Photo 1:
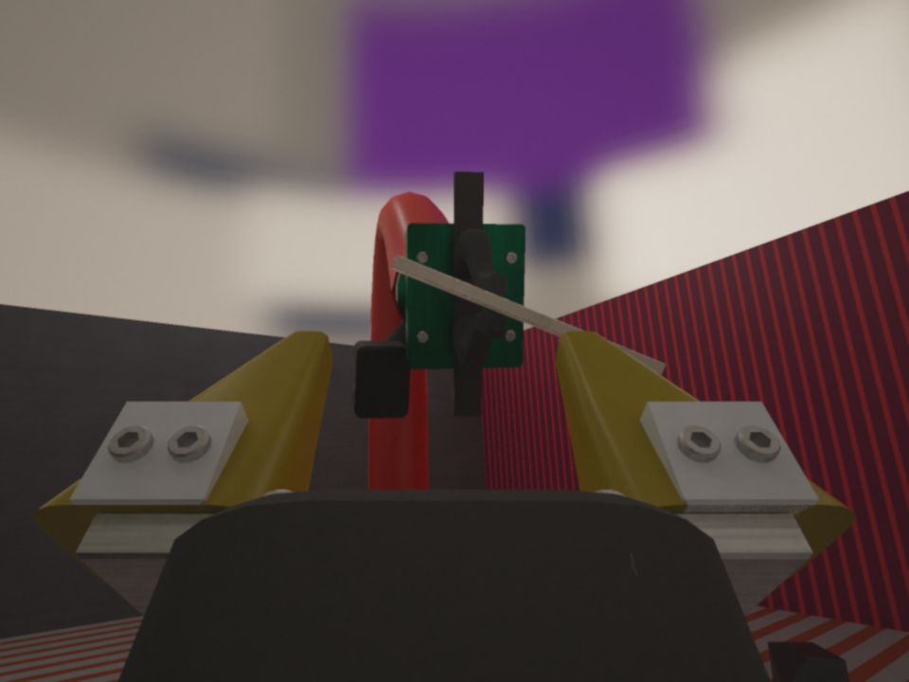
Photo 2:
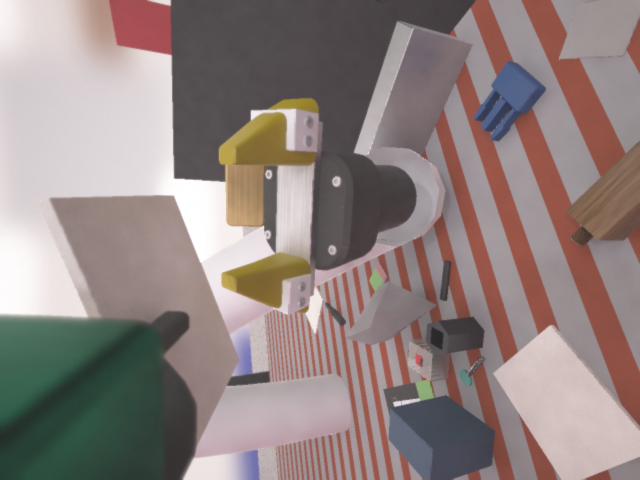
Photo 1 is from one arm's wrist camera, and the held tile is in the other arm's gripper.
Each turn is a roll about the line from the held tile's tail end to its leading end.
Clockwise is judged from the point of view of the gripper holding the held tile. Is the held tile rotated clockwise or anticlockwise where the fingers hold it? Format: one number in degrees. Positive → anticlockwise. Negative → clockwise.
22
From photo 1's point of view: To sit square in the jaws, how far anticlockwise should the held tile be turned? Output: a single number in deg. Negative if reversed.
22
